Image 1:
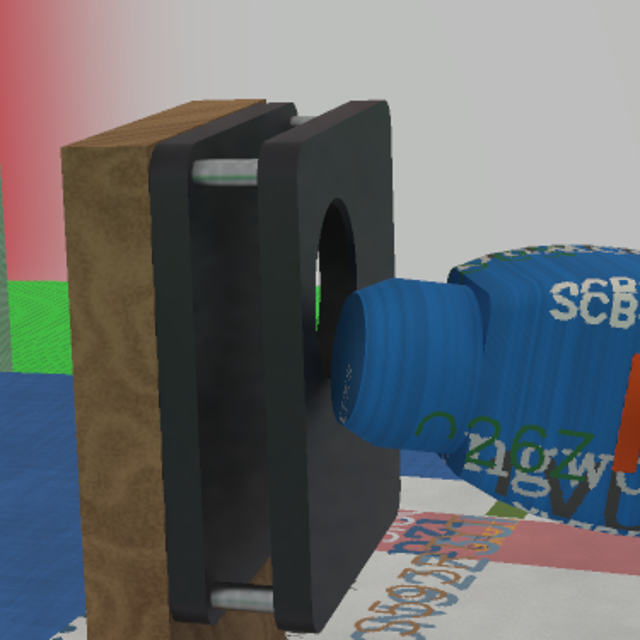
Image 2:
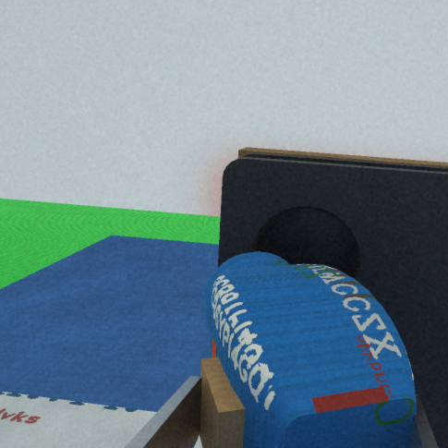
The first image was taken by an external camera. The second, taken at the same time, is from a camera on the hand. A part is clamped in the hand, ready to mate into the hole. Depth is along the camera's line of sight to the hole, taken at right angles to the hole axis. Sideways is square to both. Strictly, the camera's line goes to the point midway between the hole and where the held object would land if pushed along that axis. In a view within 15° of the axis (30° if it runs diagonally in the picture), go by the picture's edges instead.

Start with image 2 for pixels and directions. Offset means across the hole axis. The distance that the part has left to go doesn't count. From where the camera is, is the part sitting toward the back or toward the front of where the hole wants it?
back

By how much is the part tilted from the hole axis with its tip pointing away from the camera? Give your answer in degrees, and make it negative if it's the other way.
-1

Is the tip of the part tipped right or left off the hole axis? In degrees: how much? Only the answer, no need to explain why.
Left, 27°

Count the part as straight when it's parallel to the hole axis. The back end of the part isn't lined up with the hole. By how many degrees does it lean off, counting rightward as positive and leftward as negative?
+27°
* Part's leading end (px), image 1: (347, 358)
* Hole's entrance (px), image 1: (337, 291)
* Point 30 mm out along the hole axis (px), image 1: (507, 293)
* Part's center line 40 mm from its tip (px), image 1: (573, 382)
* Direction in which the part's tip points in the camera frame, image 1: [-0.99, -0.11, -0.04]
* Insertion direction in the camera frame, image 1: [-0.92, -0.01, 0.40]
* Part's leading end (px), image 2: (246, 287)
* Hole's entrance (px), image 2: (305, 260)
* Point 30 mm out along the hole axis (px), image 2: (296, 288)
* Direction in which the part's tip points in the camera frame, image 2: [-0.37, -0.31, 0.87]
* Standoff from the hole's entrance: 5 mm
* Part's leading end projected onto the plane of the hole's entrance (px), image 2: (249, 283)
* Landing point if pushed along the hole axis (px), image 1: (317, 357)

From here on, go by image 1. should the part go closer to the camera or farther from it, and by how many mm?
farther from the camera, 15 mm

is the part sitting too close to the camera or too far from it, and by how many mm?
too close to the camera, 15 mm
